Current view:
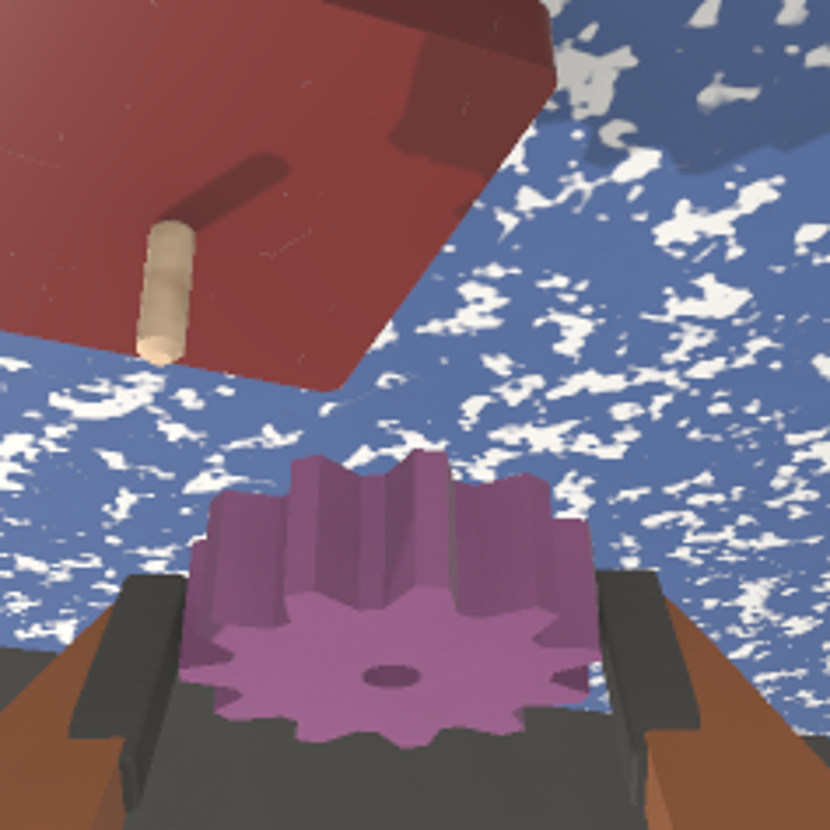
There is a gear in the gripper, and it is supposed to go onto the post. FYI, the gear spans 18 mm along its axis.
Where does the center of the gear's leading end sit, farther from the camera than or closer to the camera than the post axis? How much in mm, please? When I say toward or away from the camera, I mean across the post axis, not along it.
10 mm farther
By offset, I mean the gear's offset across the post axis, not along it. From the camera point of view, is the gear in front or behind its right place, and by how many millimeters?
Behind, 10 mm
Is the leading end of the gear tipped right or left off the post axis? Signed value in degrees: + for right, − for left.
1
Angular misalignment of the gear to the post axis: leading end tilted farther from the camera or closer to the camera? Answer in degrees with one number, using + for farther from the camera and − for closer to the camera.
2
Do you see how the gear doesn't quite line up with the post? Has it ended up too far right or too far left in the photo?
It's ended up too far right.
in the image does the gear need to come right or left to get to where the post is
left
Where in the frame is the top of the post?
(159,358)
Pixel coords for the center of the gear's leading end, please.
(392,549)
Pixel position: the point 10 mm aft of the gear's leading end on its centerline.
(392,619)
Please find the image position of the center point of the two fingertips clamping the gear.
(390,594)
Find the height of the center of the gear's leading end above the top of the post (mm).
23
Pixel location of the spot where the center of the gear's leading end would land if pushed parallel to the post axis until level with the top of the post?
(390,402)
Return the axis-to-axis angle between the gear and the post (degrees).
3
